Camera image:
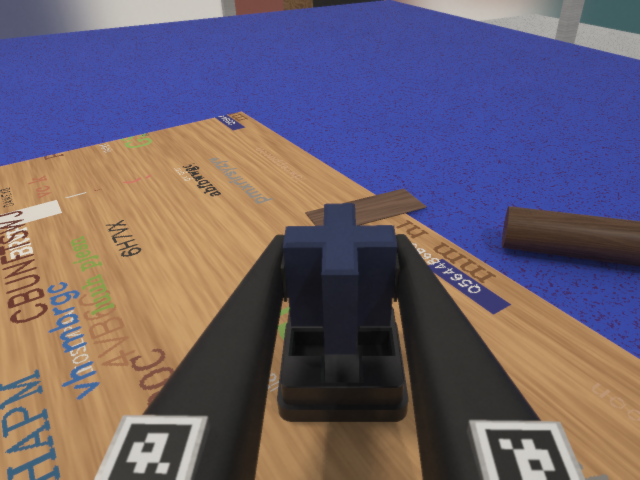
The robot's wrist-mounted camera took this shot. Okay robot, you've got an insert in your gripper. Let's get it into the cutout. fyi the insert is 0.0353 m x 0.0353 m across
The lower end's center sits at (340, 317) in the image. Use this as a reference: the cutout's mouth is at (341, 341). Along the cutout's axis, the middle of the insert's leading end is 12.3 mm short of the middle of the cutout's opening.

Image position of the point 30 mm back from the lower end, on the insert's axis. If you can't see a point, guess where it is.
(339, 256)

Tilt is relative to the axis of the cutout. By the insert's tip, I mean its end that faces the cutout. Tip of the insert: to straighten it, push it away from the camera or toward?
Toward

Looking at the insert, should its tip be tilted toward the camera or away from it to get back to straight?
toward

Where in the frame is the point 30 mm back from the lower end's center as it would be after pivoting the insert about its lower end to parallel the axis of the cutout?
(339, 250)

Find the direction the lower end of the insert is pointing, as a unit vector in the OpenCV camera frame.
[0.03, 0.77, 0.64]

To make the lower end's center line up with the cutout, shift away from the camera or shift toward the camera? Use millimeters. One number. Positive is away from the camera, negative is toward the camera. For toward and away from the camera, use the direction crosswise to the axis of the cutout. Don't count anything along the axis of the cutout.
-0.1

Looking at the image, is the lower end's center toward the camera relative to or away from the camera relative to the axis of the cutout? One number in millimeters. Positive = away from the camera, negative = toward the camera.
0.1

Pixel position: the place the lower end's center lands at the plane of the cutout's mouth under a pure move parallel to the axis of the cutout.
(340, 341)

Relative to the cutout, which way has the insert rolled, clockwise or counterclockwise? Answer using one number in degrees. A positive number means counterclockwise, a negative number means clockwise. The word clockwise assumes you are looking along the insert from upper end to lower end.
0

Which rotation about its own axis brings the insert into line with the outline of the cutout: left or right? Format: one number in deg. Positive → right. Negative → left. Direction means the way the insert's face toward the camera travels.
0

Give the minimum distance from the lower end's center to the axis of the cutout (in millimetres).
0.3 mm
